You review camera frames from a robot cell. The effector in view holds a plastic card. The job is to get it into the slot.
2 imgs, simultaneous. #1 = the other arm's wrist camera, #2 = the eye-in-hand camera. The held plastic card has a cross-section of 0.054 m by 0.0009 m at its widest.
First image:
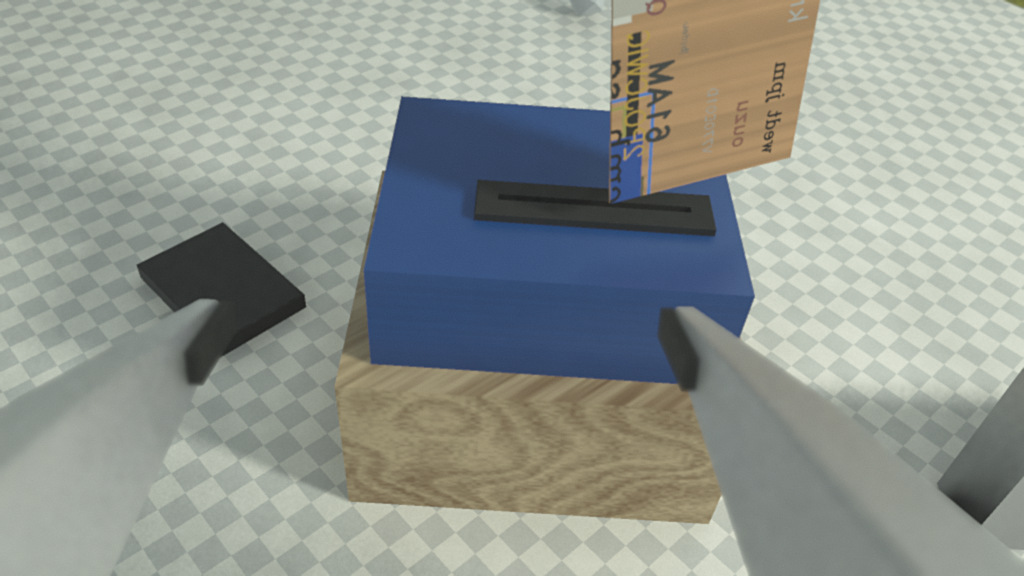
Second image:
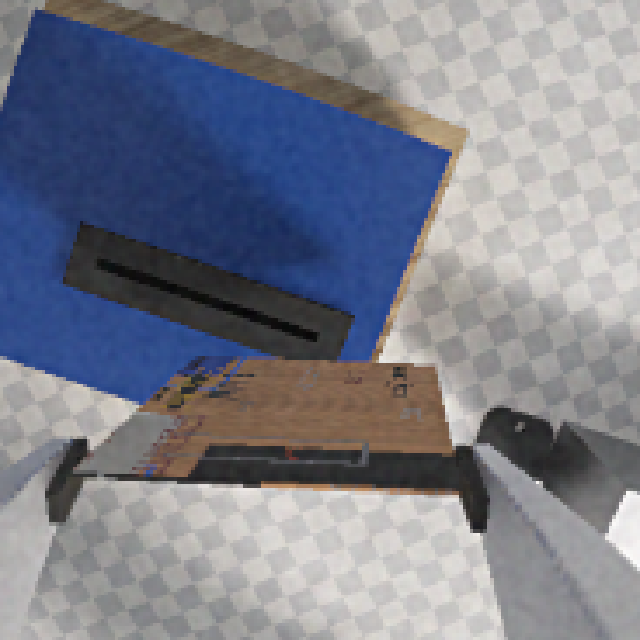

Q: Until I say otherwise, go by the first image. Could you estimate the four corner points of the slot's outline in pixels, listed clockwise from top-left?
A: [498, 193], [690, 206], [691, 212], [498, 199]
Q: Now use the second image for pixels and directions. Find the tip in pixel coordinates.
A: [315, 361]
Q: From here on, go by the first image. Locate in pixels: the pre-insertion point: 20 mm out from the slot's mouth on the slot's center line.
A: [604, 146]
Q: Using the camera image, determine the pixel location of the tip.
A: [701, 179]
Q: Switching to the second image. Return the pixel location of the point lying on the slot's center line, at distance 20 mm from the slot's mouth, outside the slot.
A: [199, 316]
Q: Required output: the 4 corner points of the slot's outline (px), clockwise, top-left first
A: [97, 257], [320, 333], [316, 343], [93, 267]
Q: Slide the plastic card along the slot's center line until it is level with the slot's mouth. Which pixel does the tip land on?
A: [313, 348]
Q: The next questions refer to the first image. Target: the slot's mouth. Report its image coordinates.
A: [594, 203]
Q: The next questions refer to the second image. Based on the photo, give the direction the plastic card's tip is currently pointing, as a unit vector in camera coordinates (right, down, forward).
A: [0.07, -0.26, 0.96]
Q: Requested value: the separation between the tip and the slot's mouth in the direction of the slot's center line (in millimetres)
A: 13 mm
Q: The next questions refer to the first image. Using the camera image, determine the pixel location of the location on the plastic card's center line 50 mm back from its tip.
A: [719, 9]
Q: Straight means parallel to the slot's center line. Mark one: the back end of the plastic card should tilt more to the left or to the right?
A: right
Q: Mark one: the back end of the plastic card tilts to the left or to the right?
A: left
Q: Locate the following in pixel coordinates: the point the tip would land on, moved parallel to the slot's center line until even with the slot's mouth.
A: [691, 215]
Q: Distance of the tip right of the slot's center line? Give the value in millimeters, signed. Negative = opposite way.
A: +28
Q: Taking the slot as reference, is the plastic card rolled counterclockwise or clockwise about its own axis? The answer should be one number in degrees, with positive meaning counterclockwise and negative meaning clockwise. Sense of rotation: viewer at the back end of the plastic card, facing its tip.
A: +19.1
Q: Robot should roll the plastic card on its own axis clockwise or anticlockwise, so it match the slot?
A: clockwise
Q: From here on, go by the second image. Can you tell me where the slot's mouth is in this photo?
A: [206, 300]
